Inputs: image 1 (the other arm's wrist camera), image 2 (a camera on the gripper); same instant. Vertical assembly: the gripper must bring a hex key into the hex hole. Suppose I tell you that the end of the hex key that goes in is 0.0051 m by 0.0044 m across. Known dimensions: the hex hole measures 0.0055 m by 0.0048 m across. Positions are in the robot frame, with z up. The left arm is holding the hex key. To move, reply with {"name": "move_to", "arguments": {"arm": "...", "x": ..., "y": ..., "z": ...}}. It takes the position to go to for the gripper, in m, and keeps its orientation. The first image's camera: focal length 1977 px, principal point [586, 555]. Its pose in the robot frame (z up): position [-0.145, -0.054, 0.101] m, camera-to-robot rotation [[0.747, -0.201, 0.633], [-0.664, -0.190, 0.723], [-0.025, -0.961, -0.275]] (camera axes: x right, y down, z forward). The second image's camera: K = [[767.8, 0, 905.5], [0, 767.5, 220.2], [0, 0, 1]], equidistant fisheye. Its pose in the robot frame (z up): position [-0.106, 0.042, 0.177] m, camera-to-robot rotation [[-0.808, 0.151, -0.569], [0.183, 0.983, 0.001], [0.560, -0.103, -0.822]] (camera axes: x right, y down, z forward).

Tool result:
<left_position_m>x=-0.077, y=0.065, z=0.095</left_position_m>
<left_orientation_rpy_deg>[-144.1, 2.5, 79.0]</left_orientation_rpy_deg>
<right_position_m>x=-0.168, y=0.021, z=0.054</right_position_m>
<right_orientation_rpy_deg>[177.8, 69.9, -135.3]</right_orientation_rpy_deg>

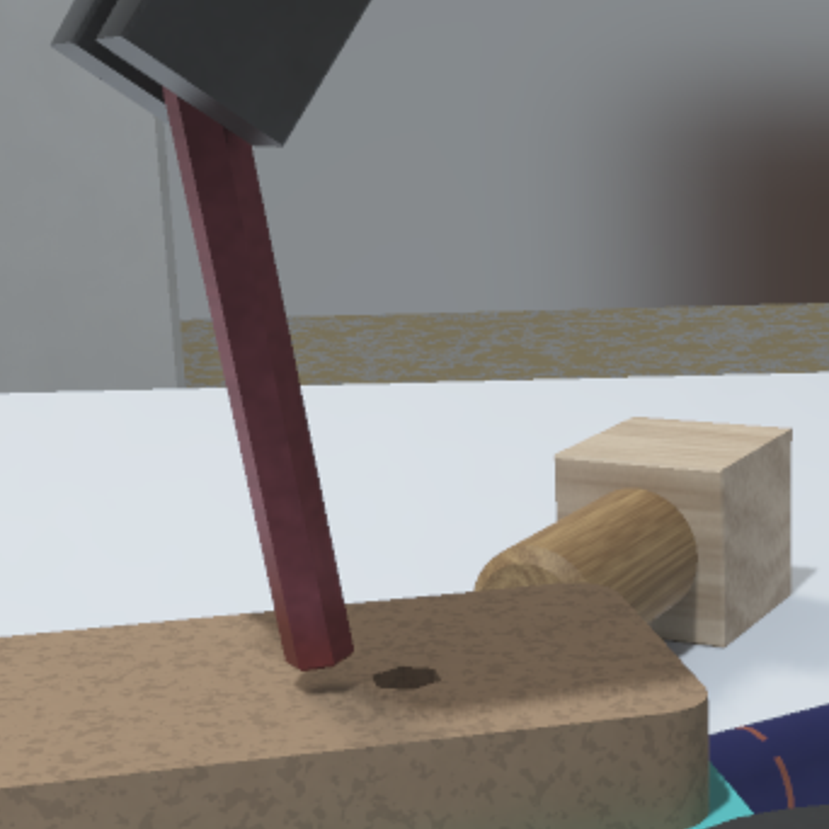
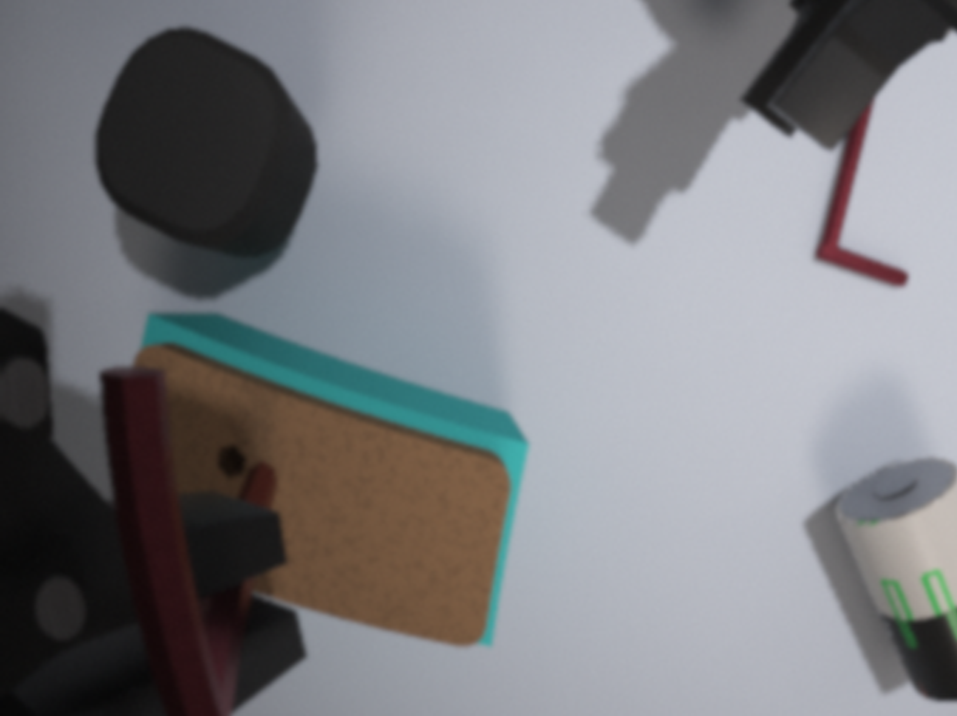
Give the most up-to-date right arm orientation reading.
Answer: [177.8, 69.9, -135.3]
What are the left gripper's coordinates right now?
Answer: x=-0.077, y=0.065, z=0.095
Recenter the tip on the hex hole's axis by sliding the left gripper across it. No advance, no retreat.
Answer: {"name": "move_to", "arguments": {"arm": "left", "x": -0.071, "y": 0.062, "z": 0.095}}
